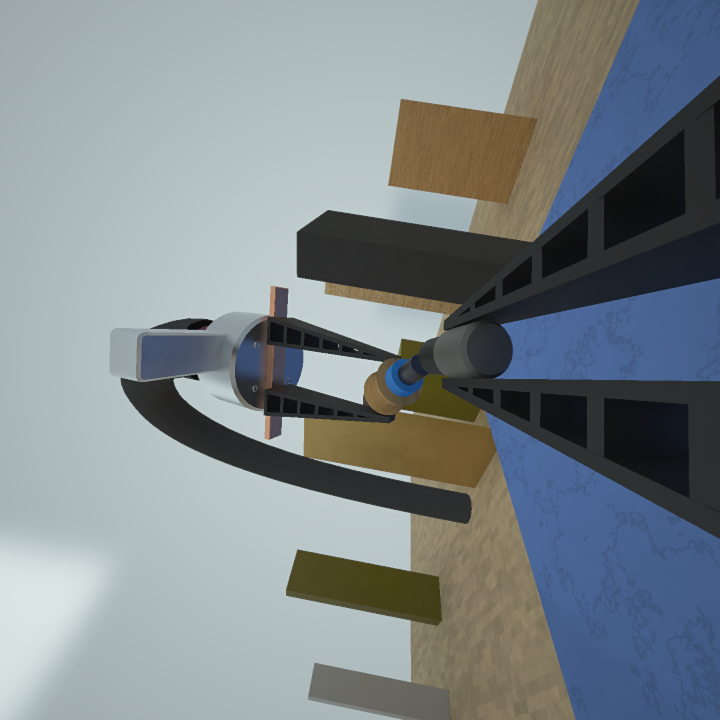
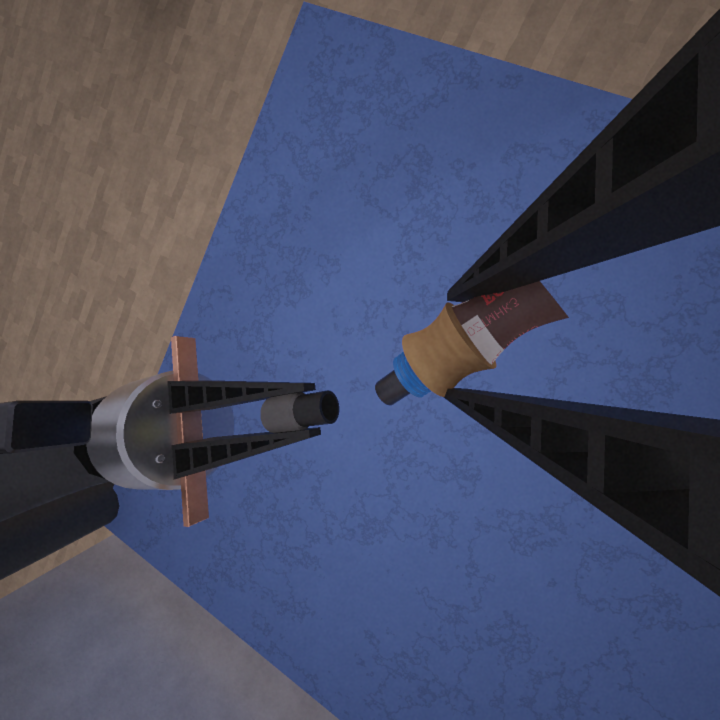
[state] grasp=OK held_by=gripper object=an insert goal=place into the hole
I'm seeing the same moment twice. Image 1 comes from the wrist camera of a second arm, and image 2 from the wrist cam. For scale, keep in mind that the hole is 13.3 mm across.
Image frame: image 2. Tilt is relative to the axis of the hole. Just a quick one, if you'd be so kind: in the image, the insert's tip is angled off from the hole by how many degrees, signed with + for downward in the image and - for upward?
+21.7°
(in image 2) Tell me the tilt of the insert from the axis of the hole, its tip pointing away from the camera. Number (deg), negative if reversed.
8.2
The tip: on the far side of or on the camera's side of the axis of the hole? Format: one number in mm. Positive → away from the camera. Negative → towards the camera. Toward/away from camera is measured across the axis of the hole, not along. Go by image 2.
4.9
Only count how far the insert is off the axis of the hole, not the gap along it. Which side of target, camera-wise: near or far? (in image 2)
Far.
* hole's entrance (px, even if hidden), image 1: (435, 356)
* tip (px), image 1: (420, 364)
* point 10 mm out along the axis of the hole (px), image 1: (426, 357)
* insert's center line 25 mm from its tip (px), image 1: (400, 380)
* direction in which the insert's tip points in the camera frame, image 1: [0.35, -0.40, -0.85]
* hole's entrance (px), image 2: (329, 406)
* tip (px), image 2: (384, 393)
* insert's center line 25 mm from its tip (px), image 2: (426, 364)
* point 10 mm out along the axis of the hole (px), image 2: (346, 404)
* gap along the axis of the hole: 28.0 mm
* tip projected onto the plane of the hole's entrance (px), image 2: (334, 401)
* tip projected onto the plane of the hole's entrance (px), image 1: (445, 362)
